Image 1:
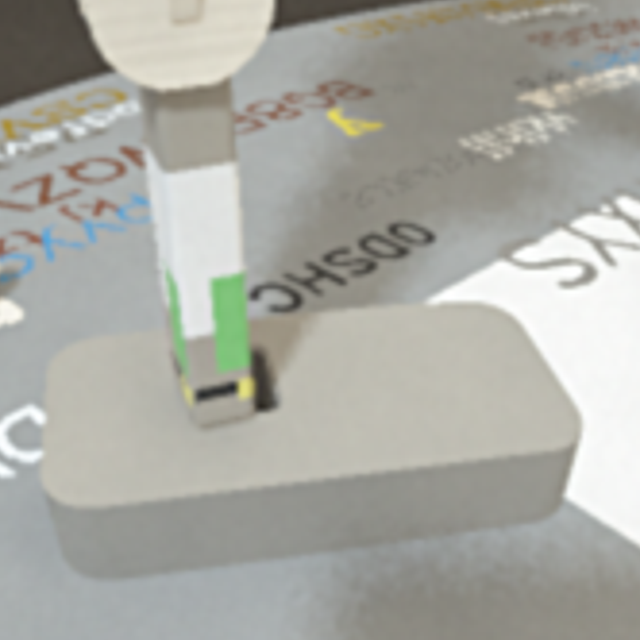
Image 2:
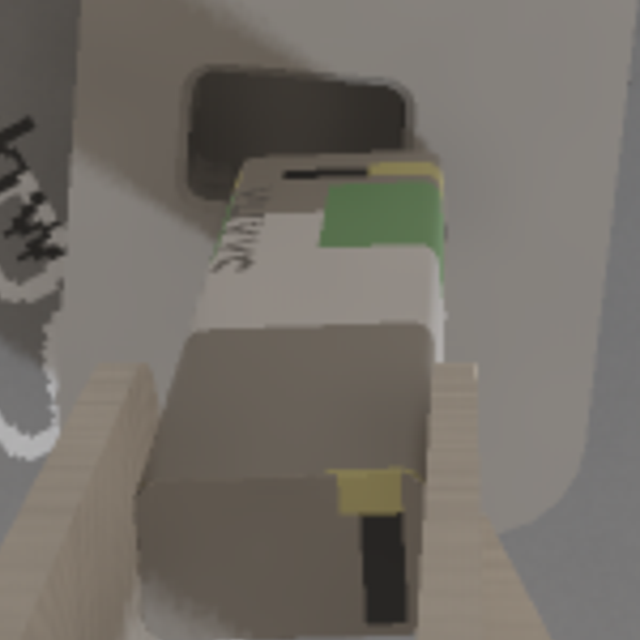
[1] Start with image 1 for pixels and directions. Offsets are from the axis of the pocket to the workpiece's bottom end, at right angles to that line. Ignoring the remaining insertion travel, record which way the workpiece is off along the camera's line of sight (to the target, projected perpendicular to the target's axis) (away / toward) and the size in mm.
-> Toward, 4.4 mm

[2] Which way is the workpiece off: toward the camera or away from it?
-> Toward the camera, 4.4 mm.

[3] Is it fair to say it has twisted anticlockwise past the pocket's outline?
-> Yes

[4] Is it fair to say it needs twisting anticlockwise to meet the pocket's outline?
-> No

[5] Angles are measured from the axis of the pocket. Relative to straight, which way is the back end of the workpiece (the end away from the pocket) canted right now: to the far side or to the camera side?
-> Far side

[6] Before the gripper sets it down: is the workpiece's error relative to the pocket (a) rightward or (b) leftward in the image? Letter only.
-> b

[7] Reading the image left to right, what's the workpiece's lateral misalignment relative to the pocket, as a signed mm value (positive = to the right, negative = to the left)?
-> -4.1 mm

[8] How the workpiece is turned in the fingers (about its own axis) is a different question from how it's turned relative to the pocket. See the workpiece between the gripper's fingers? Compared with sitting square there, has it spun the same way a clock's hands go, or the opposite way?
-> It has spun the opposite way to a clock's hands, by 2°.

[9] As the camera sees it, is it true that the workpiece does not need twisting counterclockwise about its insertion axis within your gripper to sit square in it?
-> Yes

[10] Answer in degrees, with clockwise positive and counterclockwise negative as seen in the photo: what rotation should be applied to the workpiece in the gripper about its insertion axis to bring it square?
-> +2°
